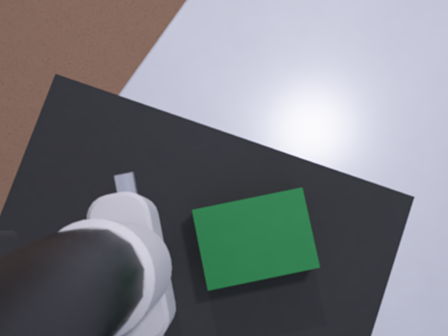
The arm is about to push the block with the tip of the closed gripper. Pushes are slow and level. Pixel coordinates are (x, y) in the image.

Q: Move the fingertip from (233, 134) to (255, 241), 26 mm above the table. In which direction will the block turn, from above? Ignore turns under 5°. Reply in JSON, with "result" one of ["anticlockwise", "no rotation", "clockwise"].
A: {"result": "no rotation"}
